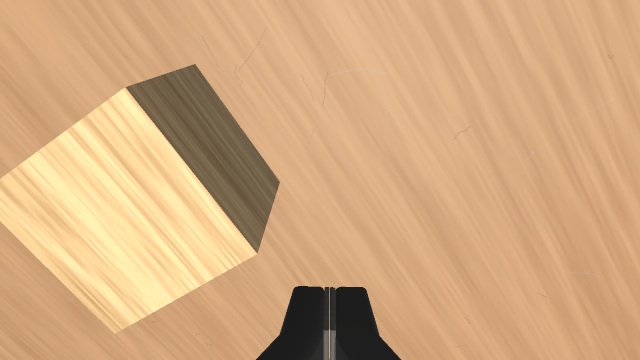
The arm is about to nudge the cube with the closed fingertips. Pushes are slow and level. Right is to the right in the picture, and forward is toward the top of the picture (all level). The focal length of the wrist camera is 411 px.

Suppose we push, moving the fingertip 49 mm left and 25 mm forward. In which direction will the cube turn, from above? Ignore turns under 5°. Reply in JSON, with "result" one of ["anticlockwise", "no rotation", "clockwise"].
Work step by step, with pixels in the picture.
The push goes from (329, 304) to (158, 228).
In the picture, it goes mostly left.
The center of mass is at (158, 187). Projected to the push's height, it's at (167, 178).
The push's line passes below the center of mass.
Pushing left, below the center of mass, turns it clockwise.
Answer: {"result": "clockwise"}

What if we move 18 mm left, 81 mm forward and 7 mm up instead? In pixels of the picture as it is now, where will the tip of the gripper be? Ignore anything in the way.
(252, 21)
